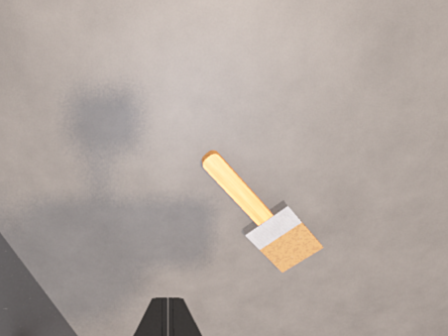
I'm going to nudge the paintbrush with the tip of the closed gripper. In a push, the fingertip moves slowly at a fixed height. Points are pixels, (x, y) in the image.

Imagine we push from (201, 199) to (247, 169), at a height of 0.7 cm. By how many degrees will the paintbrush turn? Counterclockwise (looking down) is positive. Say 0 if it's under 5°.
-21
